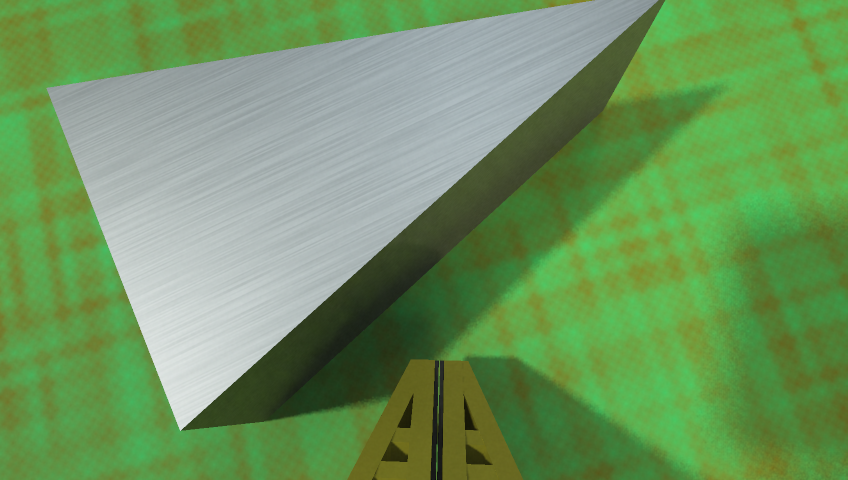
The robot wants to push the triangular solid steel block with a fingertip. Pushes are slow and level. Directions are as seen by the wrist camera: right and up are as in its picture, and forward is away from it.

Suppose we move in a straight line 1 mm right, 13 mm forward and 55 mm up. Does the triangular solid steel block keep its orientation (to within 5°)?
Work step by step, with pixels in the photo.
The push goes from (438, 401) to (441, 86).
In the photo, it goes mostly up.
The center of mass is at (330, 201). Projected to the push's height, it's at (338, 216).
The push's line passes right of the center of mass.
Pushing up, right of the center of mass, turns it counterclockwise.
Answer: No.

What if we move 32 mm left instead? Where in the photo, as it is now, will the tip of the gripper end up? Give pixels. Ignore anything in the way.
(248, 401)

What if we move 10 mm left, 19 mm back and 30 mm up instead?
(366, 215)
